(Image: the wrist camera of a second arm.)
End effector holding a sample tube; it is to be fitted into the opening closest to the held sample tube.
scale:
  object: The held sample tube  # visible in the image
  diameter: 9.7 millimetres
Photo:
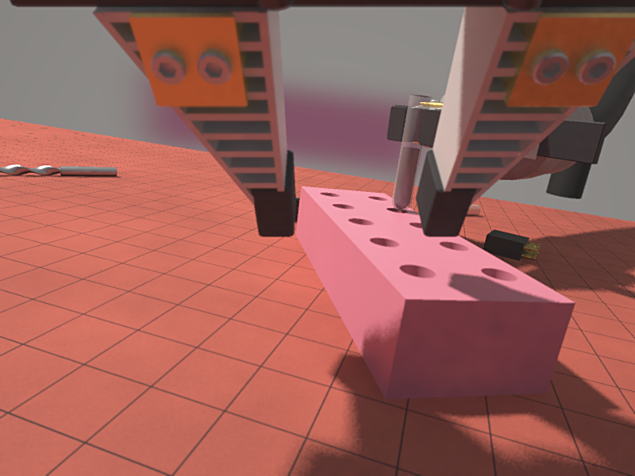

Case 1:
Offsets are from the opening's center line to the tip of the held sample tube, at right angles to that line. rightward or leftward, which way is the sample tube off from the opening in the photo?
rightward
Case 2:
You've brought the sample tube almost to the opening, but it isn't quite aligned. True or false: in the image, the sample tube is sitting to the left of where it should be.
False
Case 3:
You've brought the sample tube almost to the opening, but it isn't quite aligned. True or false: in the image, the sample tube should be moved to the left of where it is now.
True
